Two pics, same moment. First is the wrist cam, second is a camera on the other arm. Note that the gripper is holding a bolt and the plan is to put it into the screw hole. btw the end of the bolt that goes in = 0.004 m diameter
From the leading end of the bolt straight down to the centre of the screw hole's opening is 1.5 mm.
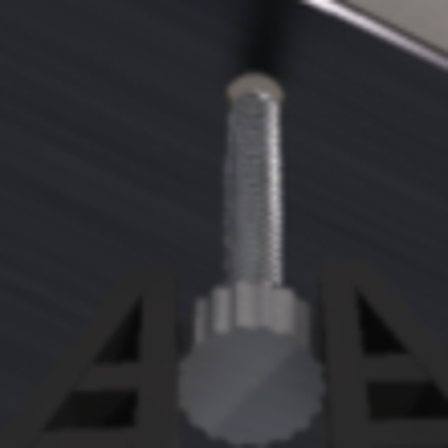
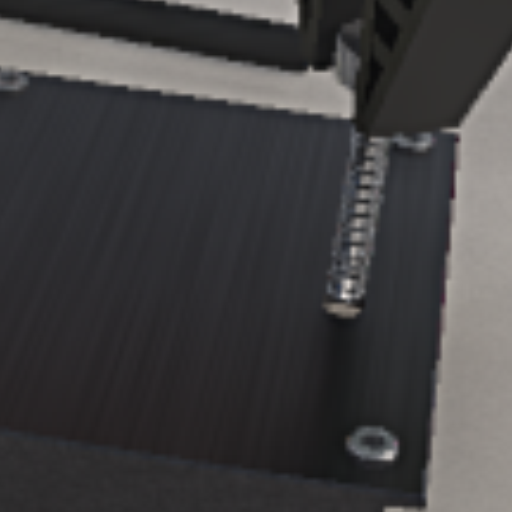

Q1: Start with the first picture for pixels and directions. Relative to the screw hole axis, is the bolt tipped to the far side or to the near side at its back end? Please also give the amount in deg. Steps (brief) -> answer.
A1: If it were straight, the bolt would be seen about 35° from end-on
It's seen about 35° from end-on
Its back end leans 35 - 35 = 0°
Final answer: 0°
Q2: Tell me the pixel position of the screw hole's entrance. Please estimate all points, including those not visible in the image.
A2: (254, 99)
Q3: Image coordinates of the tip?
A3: (254, 110)
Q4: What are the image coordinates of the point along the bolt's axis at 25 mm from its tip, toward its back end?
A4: (251, 337)
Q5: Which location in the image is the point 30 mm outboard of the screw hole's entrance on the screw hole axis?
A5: (229, 378)
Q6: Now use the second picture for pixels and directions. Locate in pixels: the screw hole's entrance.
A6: (343, 303)
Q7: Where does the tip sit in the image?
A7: (345, 291)
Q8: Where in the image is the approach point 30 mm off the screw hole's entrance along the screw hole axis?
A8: (378, 42)
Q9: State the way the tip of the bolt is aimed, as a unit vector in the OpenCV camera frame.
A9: [-0.12, 0.88, 0.45]
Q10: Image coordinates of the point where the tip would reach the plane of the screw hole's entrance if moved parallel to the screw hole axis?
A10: (343, 303)
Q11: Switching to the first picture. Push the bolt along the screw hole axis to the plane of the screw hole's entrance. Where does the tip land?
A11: (255, 99)
